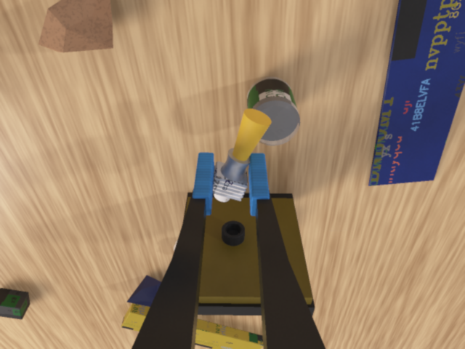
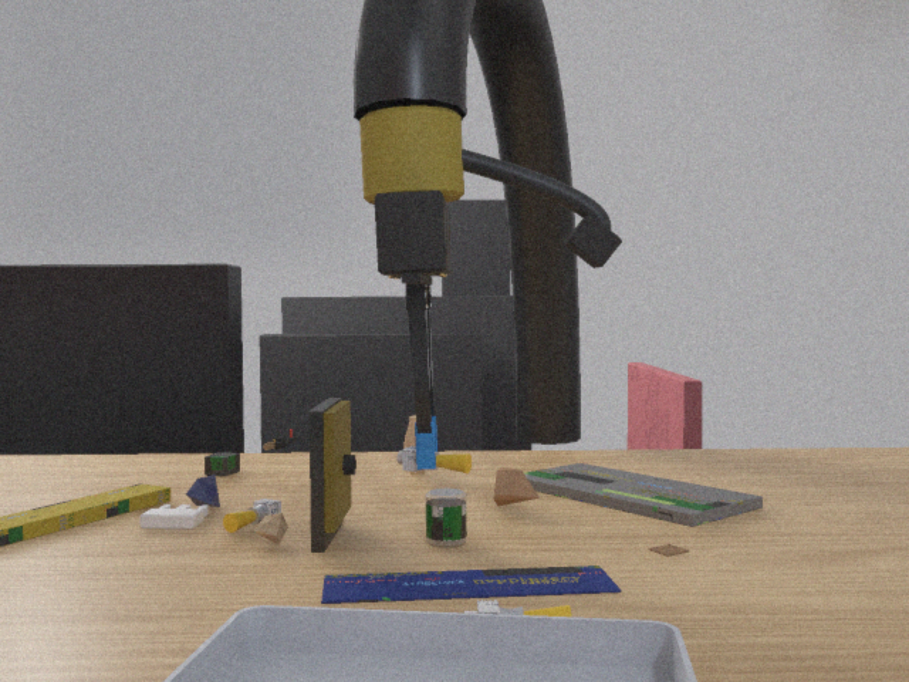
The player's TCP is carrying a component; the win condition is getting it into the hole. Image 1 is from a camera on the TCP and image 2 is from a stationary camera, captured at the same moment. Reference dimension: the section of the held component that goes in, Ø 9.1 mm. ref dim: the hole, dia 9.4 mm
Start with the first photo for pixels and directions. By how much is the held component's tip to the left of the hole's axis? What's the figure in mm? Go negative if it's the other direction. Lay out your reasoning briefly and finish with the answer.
Leading end at (221, 196), hole at (233, 228)
Gap along the axis ≈ 29.8 mm
Pushed straight in, it lands at (222, 233)
Its miss has a component of 11.3 px to the left
Scale that way ≈ 1.68 px/mm
Offset = 11.3 / 1.68 = 6.7 mm
Final answer: 6.7

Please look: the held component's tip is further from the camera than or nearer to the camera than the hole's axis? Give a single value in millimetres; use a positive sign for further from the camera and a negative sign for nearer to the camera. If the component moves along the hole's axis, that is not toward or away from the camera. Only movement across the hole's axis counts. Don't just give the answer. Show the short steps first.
The first photo: leading end at (221, 196), hole at (233, 228)
The second photo: leading end at (399, 457), hole at (354, 465)
Let g be the gap along the axis, d the offset away from the first photo's camera, and s the offset to the right in the first photo
s ≈ -6.7 mm
In the first photo it looks 17.1 mm out along the axis: 0.67 g + 0.74 d + 0.02 s = 17.1
In the second photo it looks 30.3 mm out along the axis: 0.99 g + 0.03 d - 0.14 s = 30.3
Solving: g = 29.8 mm, d = -3.7 mm
Final answer: -3.7

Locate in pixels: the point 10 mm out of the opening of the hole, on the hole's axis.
(233, 217)

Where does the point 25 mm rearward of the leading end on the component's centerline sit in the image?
(238, 160)

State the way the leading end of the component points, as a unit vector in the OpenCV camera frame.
[-0.34, 0.75, 0.57]

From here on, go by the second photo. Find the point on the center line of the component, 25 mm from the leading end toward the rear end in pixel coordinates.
(433, 460)

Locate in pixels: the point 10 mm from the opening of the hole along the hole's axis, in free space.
(369, 465)

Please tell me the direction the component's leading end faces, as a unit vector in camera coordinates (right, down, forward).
[-0.93, -0.03, 0.37]

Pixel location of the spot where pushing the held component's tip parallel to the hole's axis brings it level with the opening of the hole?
(356, 457)

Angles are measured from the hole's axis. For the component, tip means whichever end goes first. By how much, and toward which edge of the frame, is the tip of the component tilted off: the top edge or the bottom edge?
5° toward the top edge

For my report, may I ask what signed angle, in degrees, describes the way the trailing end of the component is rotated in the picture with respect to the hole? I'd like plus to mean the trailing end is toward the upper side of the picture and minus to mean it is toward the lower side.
-5°
